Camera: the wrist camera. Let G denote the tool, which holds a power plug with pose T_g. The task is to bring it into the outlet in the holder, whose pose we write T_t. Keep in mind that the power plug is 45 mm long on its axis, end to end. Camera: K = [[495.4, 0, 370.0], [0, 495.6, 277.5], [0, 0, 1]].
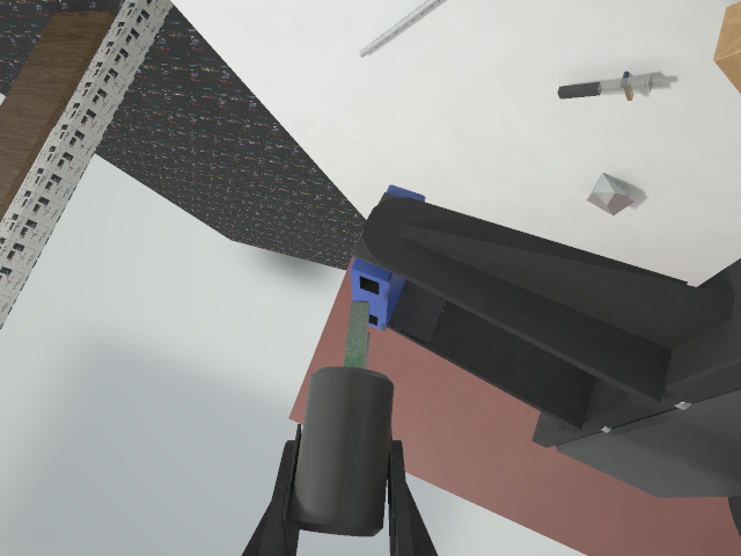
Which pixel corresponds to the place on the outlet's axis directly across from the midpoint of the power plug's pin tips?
(362, 320)
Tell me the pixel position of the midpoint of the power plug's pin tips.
(361, 320)
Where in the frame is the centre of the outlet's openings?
(369, 303)
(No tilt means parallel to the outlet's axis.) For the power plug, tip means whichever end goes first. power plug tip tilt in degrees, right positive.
-16
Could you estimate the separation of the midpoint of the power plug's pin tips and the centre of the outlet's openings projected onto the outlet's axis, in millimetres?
4.8
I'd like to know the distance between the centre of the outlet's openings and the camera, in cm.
12.3 cm
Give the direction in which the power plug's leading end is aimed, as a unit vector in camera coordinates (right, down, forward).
[0.10, -0.91, 0.40]
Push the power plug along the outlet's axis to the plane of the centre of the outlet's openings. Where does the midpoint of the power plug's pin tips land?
(369, 303)
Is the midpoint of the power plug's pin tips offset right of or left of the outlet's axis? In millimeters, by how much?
0.0 mm
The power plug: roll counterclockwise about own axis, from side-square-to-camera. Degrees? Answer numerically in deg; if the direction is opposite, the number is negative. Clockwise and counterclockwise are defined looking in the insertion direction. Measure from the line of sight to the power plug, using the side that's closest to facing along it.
3
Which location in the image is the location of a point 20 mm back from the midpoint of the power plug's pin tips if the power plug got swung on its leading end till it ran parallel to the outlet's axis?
(328, 397)
